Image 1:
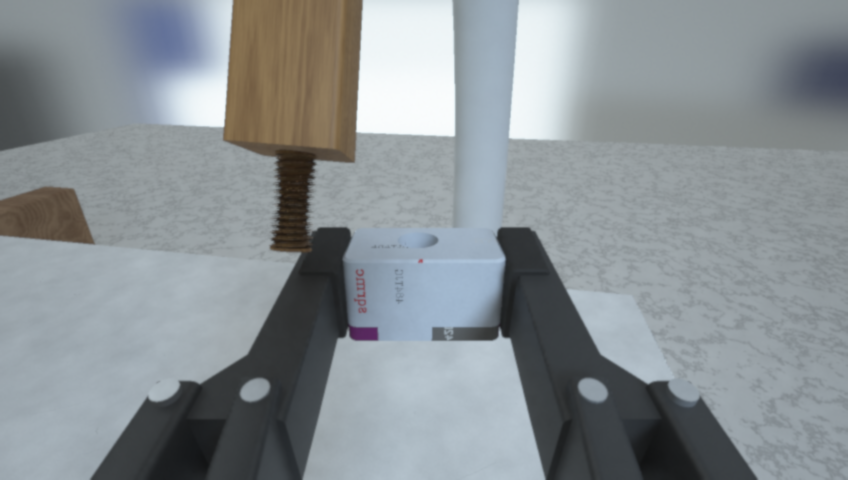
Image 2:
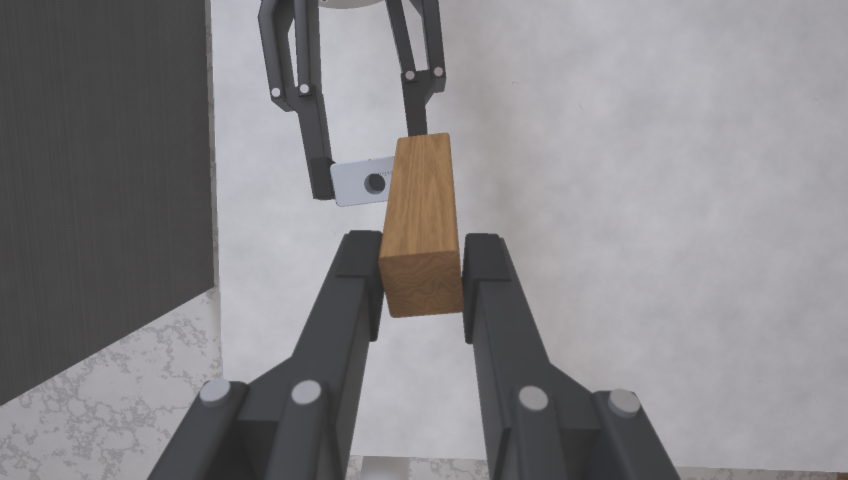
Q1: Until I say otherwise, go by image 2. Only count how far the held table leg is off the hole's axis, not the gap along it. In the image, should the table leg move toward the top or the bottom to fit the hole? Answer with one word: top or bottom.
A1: bottom
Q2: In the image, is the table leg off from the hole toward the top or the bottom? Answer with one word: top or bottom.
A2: top
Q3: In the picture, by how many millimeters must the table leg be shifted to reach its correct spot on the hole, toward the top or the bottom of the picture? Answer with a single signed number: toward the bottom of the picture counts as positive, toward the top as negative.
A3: +20.7 mm
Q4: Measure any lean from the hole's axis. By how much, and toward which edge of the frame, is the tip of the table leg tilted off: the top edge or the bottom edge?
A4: 20° toward the top edge
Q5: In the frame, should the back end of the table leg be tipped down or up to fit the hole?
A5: up
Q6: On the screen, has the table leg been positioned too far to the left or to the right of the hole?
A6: It has been positioned too far to the right.
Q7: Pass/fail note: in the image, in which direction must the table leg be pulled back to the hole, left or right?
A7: Left
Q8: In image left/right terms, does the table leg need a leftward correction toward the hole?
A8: Yes
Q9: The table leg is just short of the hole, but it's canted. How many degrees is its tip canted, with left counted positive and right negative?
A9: -2°
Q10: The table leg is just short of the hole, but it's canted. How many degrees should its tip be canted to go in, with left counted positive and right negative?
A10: +2°
